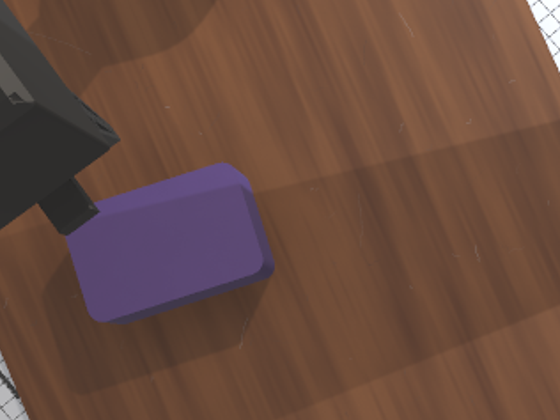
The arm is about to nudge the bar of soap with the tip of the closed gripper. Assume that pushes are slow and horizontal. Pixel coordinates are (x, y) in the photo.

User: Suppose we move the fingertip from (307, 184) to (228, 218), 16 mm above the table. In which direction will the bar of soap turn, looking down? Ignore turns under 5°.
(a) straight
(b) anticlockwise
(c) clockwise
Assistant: a

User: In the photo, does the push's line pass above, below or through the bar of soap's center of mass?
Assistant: Through it

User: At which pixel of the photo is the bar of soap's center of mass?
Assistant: (171, 245)

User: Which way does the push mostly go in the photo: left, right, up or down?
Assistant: left
